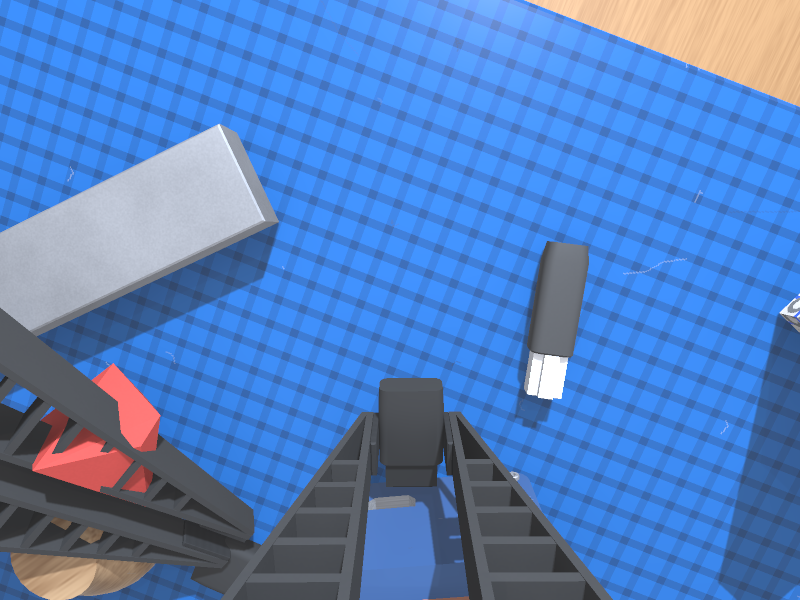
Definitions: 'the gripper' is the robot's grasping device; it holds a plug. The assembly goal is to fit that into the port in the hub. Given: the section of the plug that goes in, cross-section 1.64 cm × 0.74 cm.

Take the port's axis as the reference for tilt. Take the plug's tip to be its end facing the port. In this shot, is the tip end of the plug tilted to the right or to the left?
It's tilted to the left.
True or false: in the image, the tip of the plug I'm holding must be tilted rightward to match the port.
True
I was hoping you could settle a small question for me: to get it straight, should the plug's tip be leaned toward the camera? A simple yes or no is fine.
Yes
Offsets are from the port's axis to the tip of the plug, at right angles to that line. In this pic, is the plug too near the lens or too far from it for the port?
Too near
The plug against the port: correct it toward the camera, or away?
away
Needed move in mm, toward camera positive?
-5.4 mm
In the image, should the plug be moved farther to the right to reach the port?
No
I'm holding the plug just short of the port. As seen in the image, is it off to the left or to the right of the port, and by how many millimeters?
To the right, 7.6 mm
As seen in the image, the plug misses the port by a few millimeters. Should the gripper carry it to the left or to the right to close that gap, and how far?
To the left, 7.6 mm
